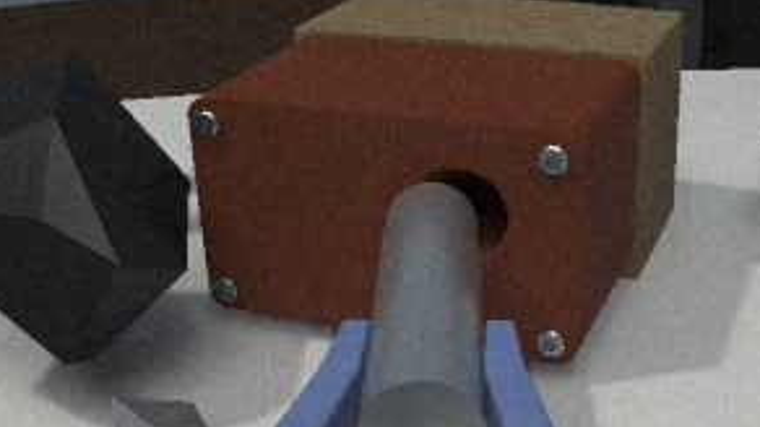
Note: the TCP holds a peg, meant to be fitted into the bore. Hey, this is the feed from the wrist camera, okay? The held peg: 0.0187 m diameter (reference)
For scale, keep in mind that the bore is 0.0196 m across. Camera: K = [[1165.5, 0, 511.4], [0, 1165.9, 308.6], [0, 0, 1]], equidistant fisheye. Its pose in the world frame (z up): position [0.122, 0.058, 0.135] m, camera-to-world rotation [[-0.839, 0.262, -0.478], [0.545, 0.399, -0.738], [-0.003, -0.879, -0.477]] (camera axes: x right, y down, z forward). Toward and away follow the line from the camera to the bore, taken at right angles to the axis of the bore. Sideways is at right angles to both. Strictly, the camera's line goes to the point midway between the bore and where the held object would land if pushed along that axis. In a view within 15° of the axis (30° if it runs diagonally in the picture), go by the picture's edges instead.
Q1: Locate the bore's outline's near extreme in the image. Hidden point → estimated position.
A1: (489, 186)
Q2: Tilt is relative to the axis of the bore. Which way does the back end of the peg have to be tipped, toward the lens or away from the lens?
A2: Away from the lens
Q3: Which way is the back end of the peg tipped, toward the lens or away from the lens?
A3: Toward the lens
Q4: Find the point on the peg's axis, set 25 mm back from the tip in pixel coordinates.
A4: (428, 277)
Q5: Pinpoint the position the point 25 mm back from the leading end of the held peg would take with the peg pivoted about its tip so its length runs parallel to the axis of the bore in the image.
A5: (381, 278)
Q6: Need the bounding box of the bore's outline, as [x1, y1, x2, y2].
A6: [417, 172, 505, 259]
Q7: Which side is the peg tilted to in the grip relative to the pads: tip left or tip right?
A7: Left
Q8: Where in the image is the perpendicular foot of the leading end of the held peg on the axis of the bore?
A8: (449, 229)
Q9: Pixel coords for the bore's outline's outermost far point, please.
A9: (434, 245)
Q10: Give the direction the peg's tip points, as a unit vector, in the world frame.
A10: [-0.51, -0.86, -0.03]
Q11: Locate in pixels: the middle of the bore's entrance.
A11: (461, 216)
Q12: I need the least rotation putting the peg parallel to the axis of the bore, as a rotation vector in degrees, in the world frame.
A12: [-1, 1, -21]
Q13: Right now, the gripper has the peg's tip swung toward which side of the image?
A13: Left
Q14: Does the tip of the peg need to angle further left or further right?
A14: Further right
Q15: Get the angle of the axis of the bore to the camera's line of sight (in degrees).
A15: 31
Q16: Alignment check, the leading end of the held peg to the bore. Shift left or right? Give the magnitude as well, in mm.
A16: 3.2 mm right
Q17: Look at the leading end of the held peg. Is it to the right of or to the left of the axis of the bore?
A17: Left
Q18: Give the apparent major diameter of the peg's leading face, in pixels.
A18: 92
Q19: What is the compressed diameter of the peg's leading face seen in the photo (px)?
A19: 84
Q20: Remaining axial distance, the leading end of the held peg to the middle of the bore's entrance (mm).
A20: 6.8 mm
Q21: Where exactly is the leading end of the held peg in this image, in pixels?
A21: (431, 225)
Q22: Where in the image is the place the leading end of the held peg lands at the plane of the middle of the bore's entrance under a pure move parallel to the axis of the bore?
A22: (443, 212)
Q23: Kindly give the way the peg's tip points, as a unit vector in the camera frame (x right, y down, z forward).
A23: [-0.04, -0.45, 0.89]
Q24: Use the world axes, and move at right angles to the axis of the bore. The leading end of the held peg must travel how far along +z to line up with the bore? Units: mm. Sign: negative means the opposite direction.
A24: -0.4
